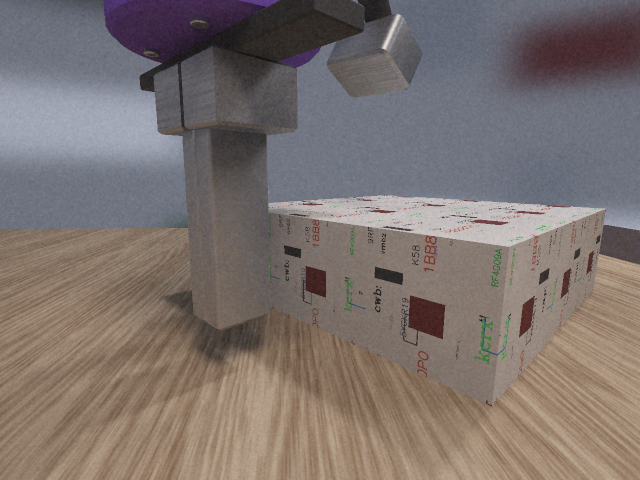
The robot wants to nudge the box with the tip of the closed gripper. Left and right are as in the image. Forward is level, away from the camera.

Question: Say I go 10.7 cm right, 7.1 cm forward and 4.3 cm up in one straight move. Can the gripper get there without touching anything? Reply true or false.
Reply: false
